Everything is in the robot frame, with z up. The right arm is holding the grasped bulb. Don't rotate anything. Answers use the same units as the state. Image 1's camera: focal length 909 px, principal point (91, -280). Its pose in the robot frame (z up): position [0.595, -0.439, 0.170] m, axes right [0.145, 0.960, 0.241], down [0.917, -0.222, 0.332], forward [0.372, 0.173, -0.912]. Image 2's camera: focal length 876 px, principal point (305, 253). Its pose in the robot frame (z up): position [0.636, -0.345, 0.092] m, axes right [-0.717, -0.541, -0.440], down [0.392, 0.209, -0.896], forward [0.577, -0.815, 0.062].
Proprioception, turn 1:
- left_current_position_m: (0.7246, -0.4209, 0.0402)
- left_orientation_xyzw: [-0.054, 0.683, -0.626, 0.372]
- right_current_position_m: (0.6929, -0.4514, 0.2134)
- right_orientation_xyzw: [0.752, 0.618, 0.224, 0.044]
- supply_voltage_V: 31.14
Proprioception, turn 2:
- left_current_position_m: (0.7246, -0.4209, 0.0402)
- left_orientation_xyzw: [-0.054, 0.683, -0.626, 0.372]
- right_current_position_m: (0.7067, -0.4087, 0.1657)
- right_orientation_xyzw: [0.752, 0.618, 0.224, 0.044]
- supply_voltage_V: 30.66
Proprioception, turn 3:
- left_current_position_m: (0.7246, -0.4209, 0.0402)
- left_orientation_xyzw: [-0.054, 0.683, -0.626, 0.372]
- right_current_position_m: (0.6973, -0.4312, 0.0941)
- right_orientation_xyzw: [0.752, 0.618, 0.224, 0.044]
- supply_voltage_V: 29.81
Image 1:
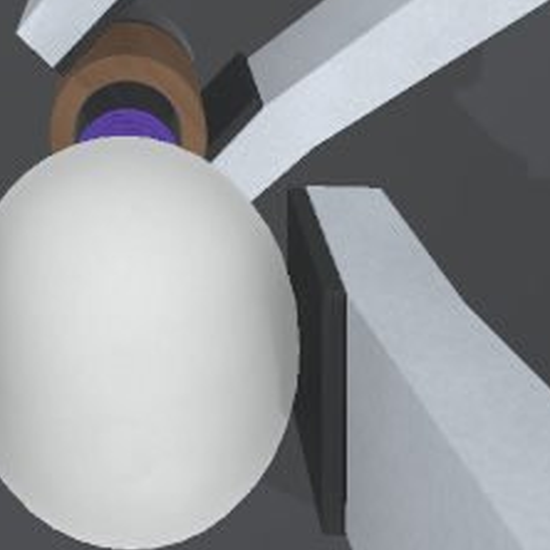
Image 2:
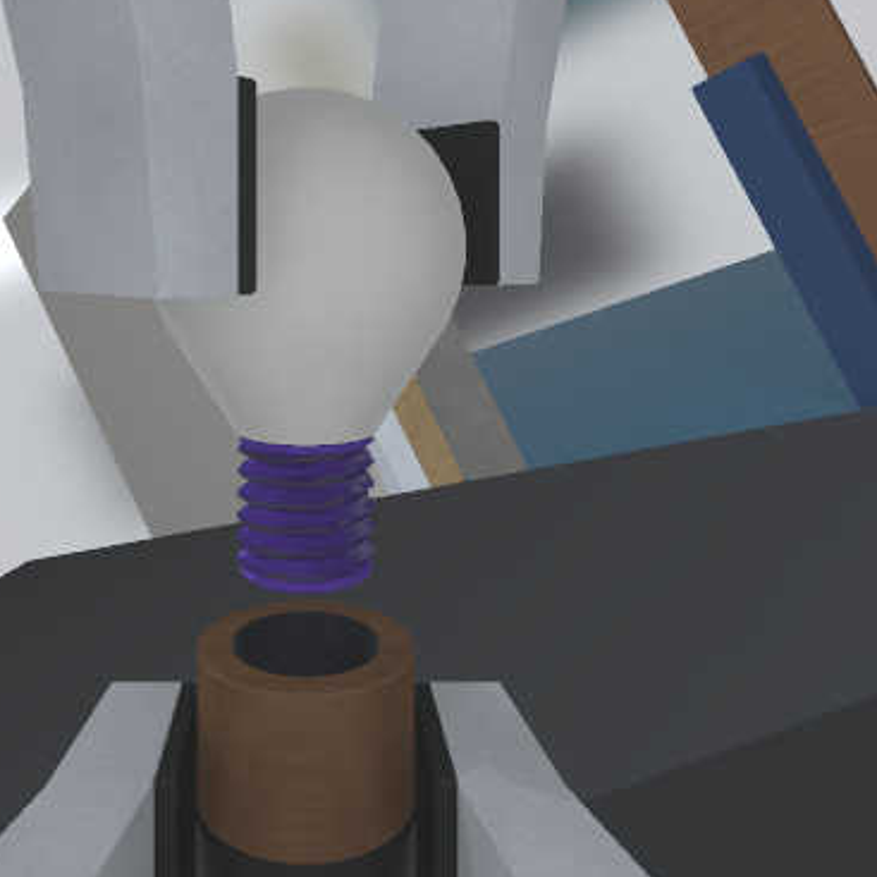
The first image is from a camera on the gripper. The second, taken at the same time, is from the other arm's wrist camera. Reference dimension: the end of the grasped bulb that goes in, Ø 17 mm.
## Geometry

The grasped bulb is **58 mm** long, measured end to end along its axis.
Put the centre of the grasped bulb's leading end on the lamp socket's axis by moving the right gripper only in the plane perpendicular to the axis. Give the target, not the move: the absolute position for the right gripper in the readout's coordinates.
(0.6973, -0.4312, 0.0941)

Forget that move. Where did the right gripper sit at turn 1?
(0.6929, -0.4514, 0.2134)
